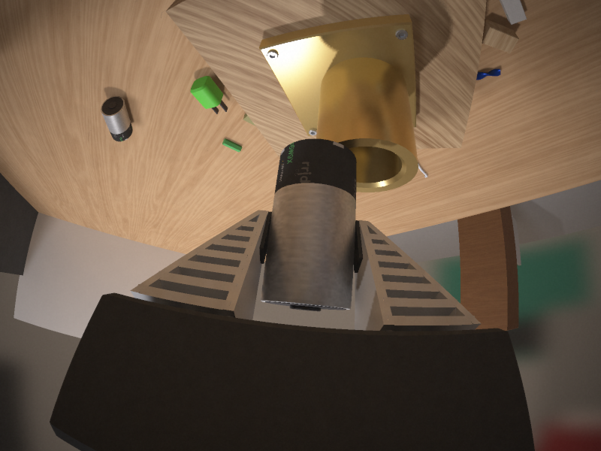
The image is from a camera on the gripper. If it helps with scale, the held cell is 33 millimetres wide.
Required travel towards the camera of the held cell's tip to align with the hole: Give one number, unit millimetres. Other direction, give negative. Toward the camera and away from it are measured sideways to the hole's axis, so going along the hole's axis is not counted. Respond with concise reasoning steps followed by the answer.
Leading end at (318, 160), hole at (366, 169)
Gap along the axis ≈ 1.7 mm
Pushed straight in, it lands at (318, 157)
Its miss has a component of 10.2 px towards the camera
Scale that way ≈ 1.17 px/mm
Offset = 10.2 / 1.17 = 8.7 mm
=> -8.7
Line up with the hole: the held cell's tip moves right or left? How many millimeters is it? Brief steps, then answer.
Leading end at (318, 160), hole at (366, 169)
Gap along the axis ≈ 1.7 mm
Pushed straight in, it lands at (318, 157)
Its miss has a component of 48.0 px left
Scale that way ≈ 2.24 px/mm
Offset = 48.0 / 2.24 = 21.4 mm
=> 21.4 mm right
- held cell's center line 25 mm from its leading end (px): (313, 214)
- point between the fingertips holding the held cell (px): (312, 223)
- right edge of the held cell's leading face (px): (356, 162)
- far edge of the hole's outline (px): (363, 186)
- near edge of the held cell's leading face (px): (315, 137)
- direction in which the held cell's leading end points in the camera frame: [0.10, -0.94, 0.31]
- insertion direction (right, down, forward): [0.10, -0.94, 0.31]
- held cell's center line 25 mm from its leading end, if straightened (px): (313, 214)
